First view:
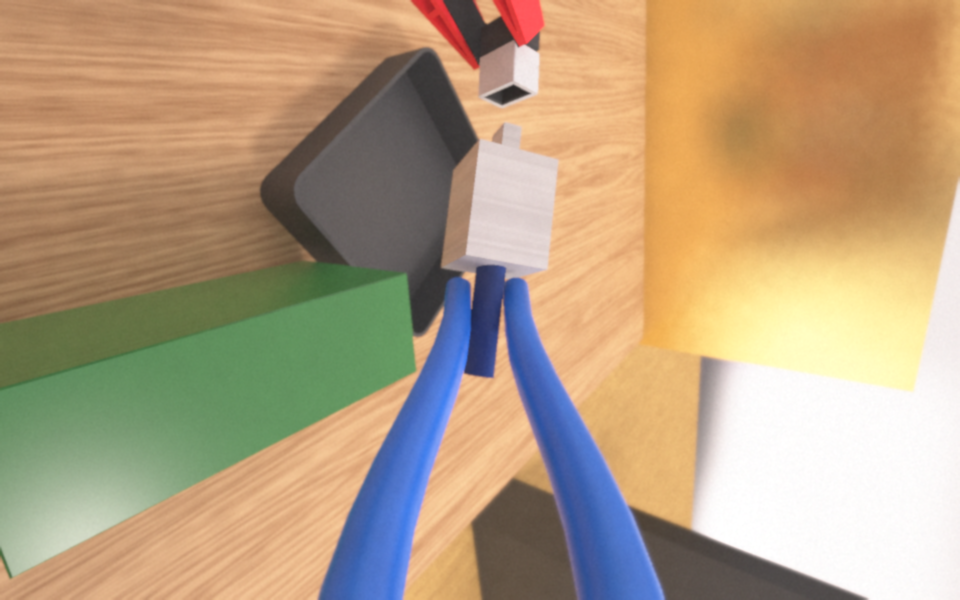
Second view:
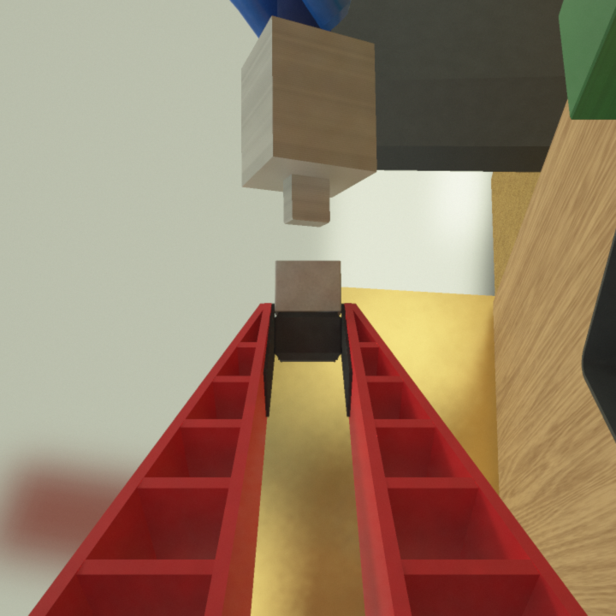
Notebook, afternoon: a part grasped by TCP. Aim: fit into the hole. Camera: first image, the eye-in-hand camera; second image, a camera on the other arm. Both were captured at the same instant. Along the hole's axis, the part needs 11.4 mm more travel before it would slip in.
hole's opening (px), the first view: (507, 95)
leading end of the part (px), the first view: (506, 130)
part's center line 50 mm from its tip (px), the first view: (488, 287)
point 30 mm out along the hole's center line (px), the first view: (503, 189)
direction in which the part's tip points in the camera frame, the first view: [0.11, -0.99, 0.11]
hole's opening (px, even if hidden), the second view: (307, 266)
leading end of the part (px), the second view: (306, 223)
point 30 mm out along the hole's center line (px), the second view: (307, 155)
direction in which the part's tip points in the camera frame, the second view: [0.01, 1.00, -0.06]
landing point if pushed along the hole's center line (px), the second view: (306, 266)
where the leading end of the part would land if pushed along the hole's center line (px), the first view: (508, 95)
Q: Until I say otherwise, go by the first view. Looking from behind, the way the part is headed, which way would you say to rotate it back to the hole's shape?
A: Clockwise.
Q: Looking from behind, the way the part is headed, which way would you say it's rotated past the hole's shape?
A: Counterclockwise.
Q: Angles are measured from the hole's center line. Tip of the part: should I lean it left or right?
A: Left.
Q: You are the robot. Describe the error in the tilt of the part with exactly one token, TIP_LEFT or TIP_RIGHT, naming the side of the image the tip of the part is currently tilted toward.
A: TIP_RIGHT
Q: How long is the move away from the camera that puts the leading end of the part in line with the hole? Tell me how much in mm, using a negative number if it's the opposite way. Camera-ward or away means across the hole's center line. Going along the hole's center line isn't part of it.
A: 0.2
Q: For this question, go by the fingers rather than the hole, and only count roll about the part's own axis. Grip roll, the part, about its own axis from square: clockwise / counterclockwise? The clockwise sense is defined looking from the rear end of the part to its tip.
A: clockwise
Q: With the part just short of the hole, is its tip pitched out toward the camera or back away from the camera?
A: Back away from the camera
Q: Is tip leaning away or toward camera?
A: away
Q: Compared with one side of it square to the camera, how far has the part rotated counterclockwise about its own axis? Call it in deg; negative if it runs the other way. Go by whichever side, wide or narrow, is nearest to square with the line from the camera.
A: -19.0
